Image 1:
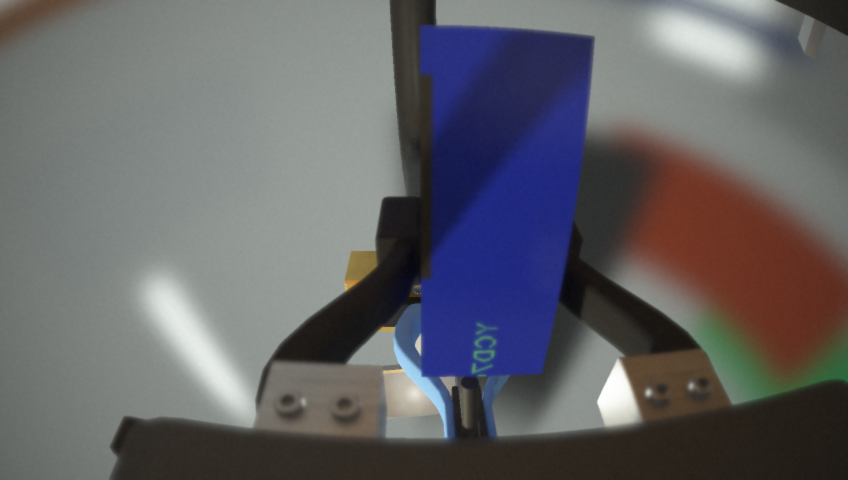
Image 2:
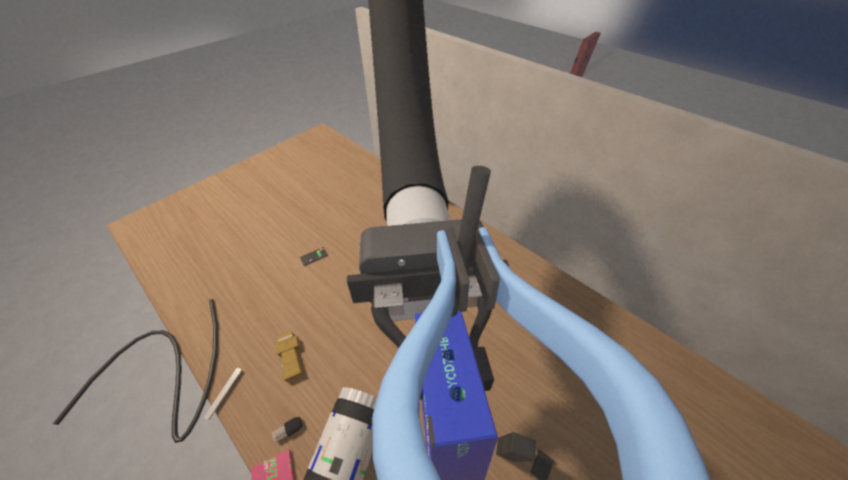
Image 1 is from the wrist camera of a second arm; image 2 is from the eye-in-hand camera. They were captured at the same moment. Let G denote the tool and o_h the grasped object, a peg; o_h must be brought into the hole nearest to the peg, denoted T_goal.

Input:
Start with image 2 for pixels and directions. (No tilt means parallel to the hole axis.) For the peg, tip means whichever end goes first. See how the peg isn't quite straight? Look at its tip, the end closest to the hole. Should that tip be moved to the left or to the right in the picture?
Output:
Right

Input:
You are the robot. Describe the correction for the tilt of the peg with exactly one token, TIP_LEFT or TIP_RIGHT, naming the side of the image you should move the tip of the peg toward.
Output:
TIP_RIGHT

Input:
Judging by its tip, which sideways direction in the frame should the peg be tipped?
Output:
Right

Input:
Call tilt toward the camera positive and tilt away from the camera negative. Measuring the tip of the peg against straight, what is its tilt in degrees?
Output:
-3°

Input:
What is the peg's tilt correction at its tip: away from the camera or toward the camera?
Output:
The tip needs 3° toward the camera.

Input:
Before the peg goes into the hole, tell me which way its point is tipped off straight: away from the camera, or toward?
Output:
Away

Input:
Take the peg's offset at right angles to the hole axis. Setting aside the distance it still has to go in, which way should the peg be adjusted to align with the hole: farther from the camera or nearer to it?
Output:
Nearer

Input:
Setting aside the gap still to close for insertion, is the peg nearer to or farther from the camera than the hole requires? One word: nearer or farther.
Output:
farther
